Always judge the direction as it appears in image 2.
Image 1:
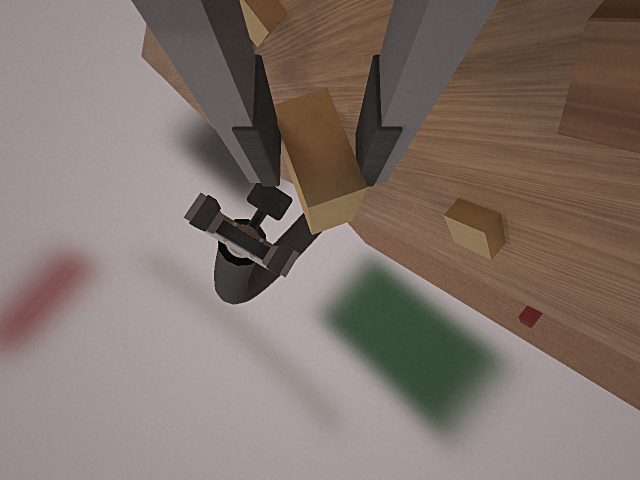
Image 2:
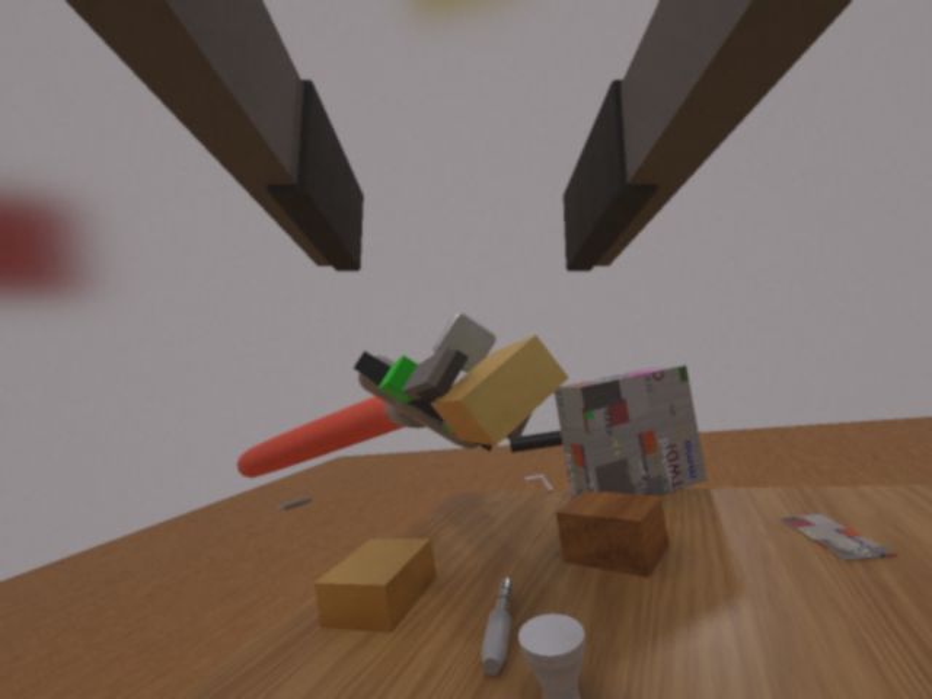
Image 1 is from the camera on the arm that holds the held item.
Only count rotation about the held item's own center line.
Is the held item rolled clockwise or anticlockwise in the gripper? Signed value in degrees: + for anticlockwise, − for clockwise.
-19.8
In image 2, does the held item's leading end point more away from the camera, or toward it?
toward
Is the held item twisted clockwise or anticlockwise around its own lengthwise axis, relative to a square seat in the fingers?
clockwise
